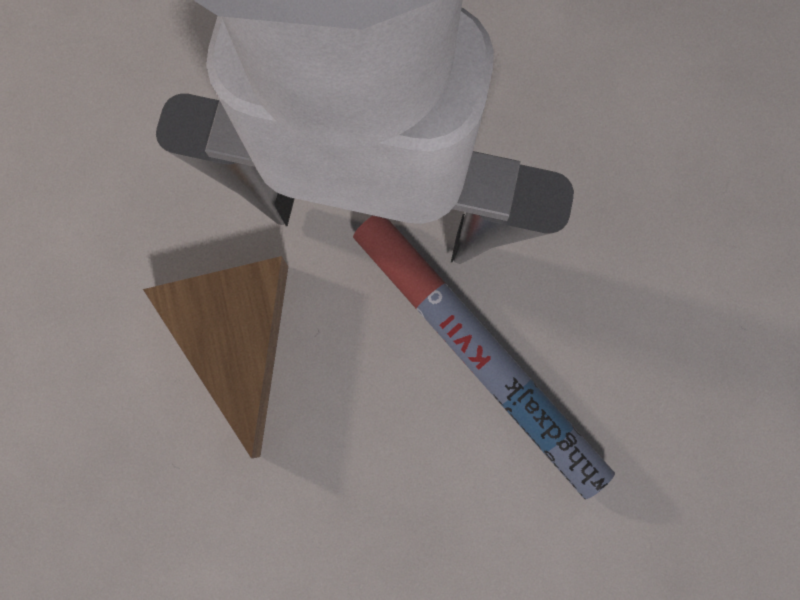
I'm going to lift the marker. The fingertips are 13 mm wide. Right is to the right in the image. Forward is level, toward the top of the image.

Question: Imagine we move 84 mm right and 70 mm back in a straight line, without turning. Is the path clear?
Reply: No
